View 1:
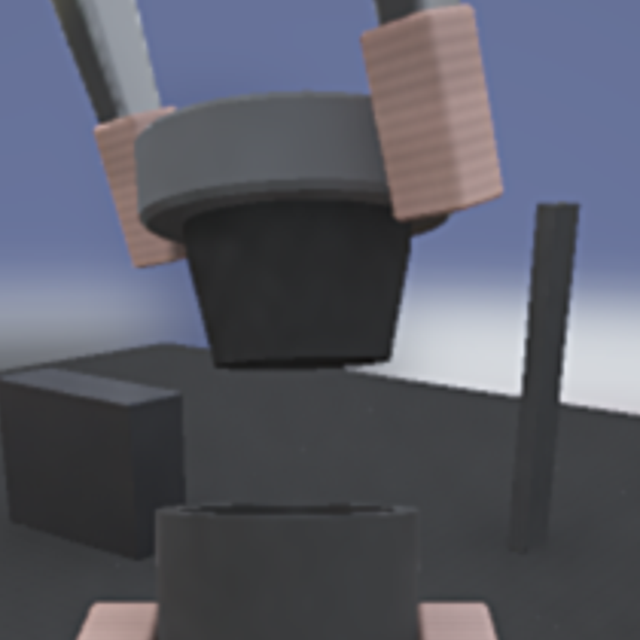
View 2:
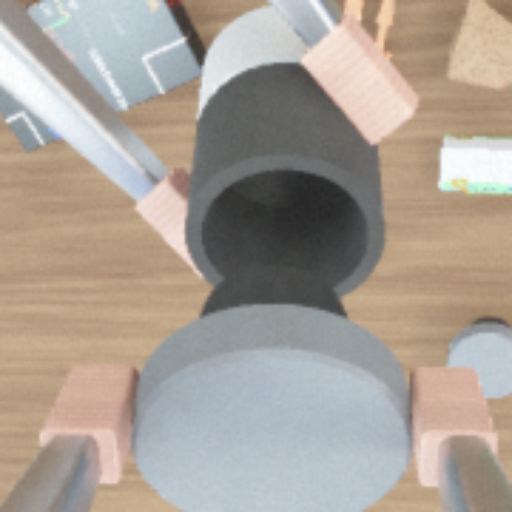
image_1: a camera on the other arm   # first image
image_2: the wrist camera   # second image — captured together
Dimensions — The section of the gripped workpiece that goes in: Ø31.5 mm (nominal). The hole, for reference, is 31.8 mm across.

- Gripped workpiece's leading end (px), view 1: (302, 364)
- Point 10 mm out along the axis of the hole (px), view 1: (287, 440)

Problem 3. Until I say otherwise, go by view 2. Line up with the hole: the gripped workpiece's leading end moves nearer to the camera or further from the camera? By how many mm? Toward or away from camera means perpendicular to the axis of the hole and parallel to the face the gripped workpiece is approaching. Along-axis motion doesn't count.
1.4 mm nearer

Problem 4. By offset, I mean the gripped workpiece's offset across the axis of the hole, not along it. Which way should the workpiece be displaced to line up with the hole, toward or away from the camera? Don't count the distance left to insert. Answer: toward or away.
toward
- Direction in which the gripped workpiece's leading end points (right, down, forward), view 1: [0.03, 0.99, 0.14]
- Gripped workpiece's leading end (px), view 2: (273, 320)
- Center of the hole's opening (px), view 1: (287, 509)

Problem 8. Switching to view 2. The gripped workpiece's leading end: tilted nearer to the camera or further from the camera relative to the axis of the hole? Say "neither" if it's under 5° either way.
neither

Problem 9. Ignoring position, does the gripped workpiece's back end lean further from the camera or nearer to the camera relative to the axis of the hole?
Nearer
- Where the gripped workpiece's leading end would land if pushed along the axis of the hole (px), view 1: (303, 509)
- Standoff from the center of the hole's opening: 20.8 mm

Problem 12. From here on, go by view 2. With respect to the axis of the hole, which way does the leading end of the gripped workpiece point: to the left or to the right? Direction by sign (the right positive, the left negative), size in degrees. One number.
-0.8
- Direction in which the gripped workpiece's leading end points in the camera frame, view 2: [-0.03, -0.73, 0.69]
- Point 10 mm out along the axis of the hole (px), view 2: (284, 273)
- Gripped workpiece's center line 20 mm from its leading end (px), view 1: (297, 218)

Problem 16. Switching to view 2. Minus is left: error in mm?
-1.8 mm
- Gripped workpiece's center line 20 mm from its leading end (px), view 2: (273, 404)
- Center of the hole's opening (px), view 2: (285, 238)
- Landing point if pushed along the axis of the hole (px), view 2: (275, 244)
